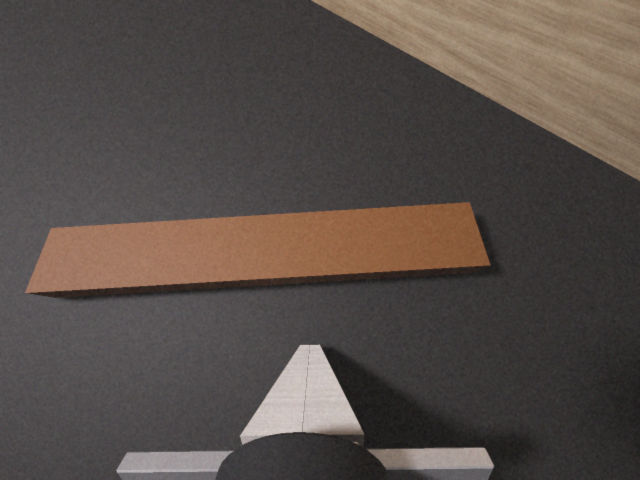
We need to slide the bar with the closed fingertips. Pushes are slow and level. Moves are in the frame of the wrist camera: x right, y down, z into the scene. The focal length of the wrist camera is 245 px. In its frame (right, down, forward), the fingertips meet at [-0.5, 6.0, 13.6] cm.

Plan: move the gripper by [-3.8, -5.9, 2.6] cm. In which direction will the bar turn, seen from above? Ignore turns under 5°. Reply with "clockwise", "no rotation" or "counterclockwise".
no rotation
